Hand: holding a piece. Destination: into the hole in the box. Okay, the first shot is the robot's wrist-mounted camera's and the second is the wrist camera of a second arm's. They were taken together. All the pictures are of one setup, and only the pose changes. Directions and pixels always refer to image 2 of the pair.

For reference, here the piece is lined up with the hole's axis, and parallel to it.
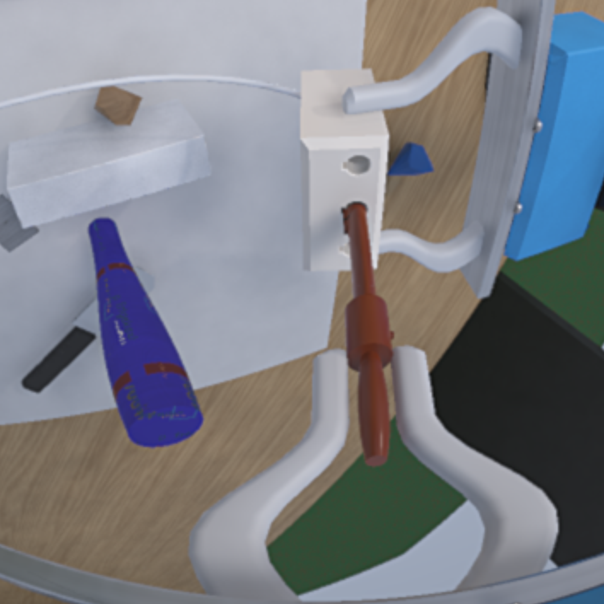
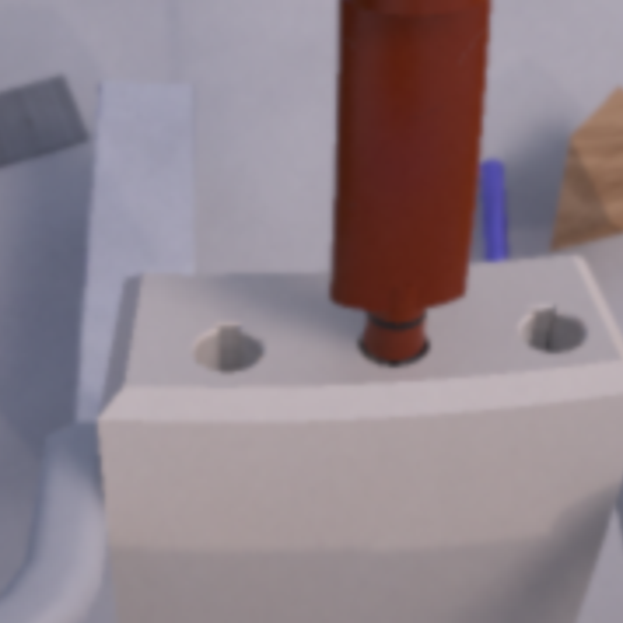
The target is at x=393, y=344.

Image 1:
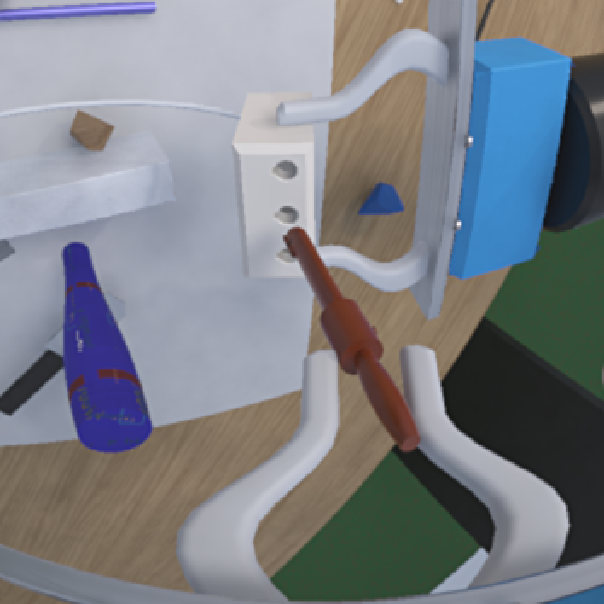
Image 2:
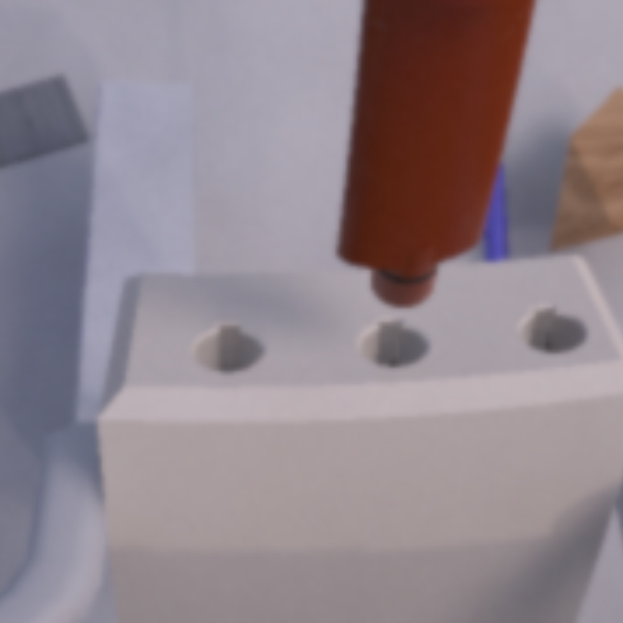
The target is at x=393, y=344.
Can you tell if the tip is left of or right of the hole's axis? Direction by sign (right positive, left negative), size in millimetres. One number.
0
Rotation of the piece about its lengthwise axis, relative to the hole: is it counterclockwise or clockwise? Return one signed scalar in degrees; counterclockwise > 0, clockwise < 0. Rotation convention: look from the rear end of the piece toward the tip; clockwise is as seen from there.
7
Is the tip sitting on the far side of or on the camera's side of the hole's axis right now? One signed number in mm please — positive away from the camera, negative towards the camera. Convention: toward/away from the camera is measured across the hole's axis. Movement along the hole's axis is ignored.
-3
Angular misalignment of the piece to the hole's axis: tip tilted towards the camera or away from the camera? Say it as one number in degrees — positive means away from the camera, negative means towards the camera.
18
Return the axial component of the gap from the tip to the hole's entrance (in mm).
10 mm

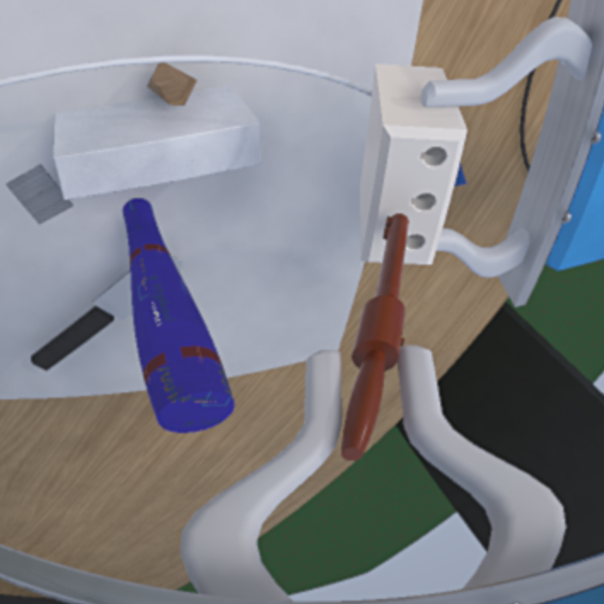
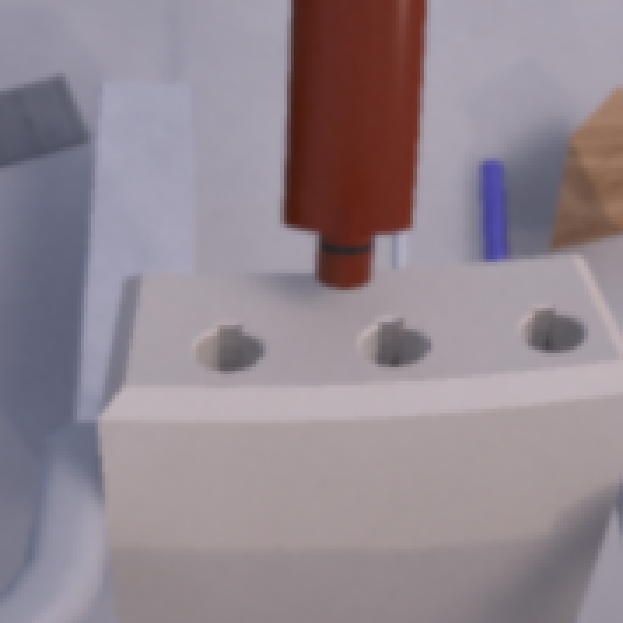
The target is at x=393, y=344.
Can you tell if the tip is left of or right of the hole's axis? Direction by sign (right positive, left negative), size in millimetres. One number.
-6
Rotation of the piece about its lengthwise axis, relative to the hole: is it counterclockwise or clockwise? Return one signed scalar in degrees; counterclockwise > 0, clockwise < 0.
-6
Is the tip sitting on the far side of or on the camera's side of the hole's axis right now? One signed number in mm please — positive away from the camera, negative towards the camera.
7
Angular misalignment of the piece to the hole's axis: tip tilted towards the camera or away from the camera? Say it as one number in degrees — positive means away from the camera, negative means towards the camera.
-10
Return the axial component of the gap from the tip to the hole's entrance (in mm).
3 mm

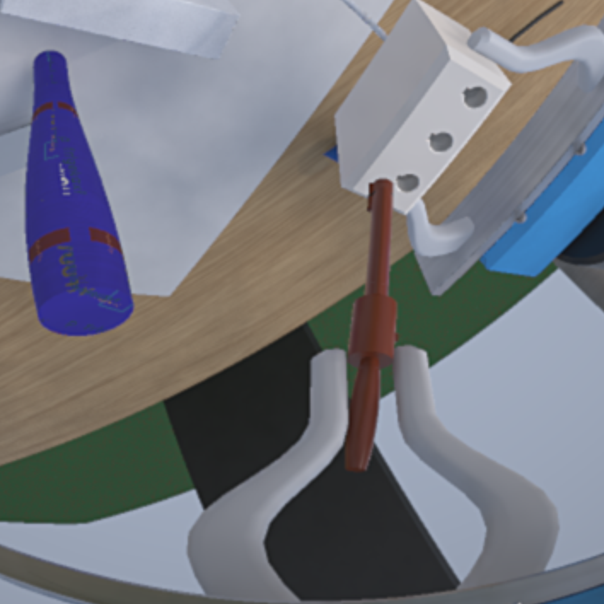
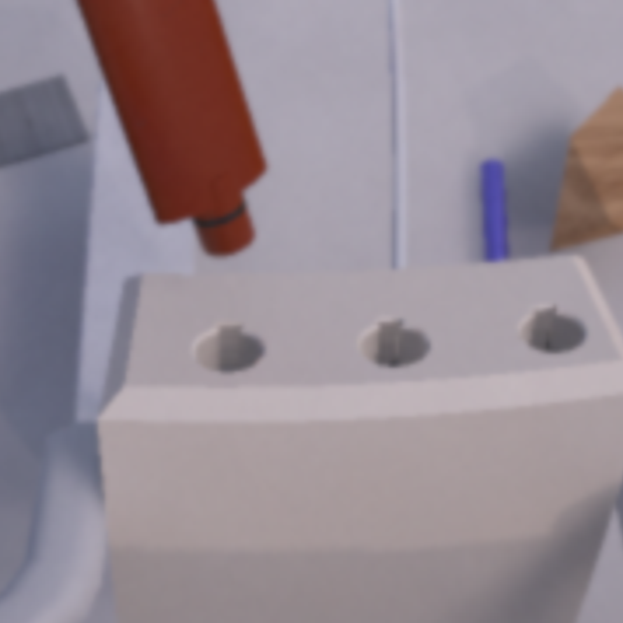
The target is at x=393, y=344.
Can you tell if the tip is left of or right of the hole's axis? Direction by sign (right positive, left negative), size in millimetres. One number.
-17
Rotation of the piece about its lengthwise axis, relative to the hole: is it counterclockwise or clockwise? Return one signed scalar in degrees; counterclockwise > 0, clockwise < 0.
31
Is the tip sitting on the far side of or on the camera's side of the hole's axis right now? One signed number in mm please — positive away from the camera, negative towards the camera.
9
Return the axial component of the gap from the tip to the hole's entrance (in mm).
7 mm

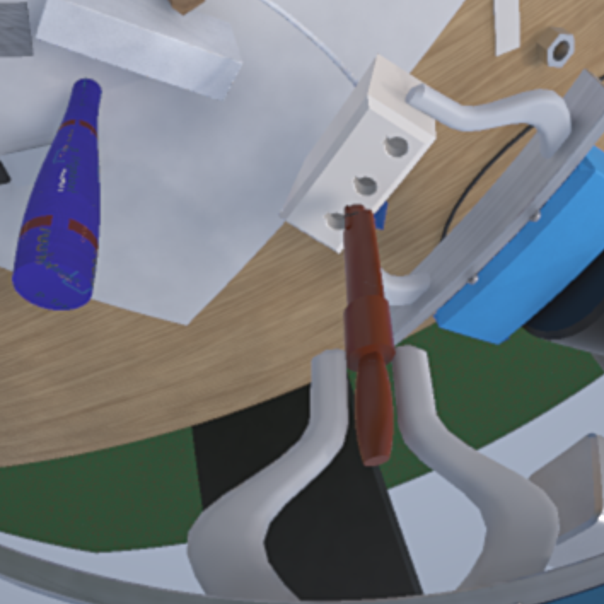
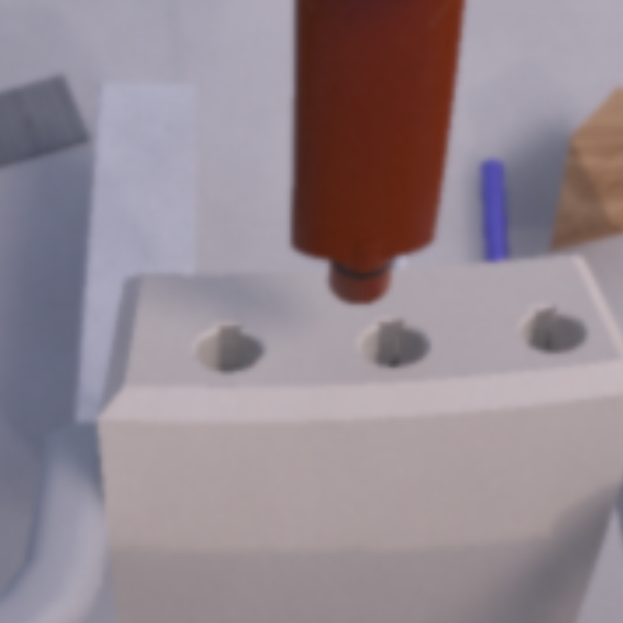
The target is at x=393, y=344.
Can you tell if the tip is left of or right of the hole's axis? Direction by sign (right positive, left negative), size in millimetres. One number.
-4
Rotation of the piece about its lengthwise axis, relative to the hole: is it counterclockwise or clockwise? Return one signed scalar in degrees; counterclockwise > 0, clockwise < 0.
1
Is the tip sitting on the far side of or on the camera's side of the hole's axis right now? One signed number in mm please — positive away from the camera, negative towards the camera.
-1
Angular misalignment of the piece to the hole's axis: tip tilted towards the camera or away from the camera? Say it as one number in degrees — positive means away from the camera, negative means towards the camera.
14
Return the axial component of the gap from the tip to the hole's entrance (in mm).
8 mm

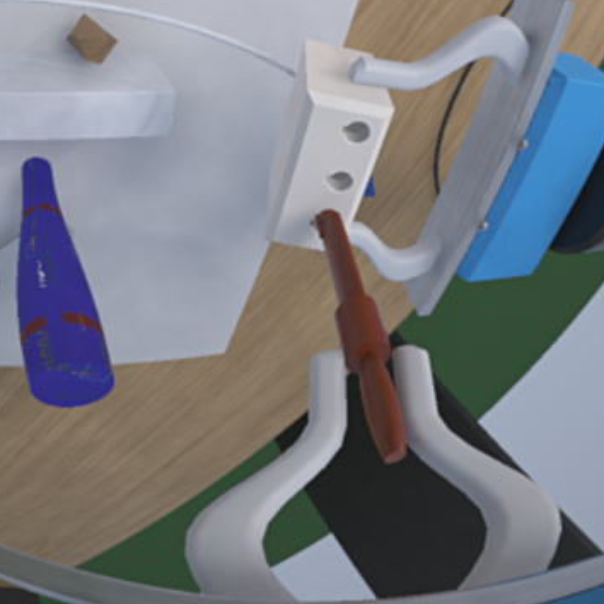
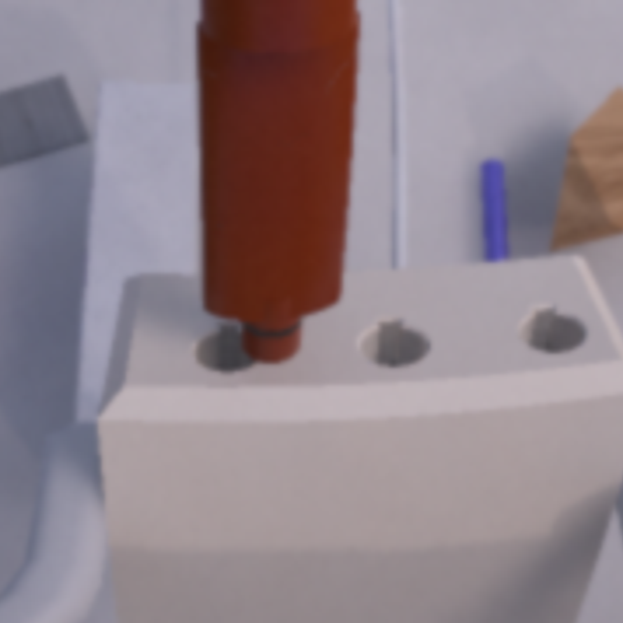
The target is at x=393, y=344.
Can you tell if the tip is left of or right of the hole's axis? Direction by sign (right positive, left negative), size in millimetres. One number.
-12
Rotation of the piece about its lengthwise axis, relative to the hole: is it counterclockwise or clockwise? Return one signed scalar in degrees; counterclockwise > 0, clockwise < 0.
6
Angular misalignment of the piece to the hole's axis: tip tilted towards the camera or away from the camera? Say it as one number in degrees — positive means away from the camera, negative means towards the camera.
8
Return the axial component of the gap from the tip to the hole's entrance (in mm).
1 mm
